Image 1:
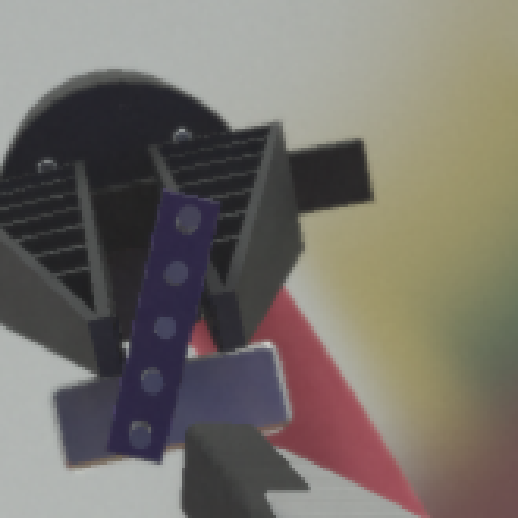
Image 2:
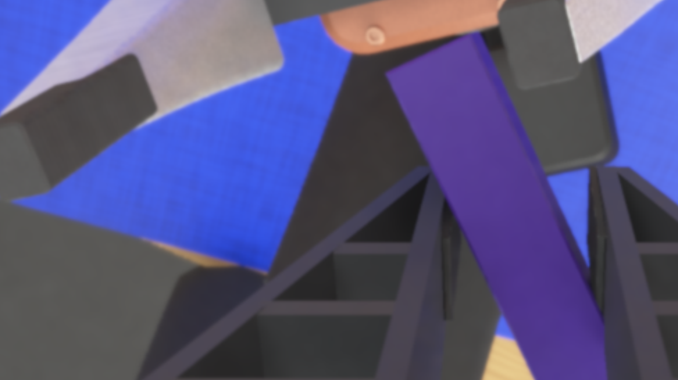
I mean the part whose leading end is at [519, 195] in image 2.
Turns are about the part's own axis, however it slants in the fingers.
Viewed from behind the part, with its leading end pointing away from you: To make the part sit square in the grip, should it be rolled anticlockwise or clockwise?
Clockwise

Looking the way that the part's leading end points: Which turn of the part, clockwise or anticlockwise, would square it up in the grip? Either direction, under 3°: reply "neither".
Clockwise

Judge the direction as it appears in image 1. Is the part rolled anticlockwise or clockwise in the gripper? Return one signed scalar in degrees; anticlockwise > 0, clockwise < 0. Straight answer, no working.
-25

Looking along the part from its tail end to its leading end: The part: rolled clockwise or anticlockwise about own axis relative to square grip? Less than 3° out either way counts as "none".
Anticlockwise
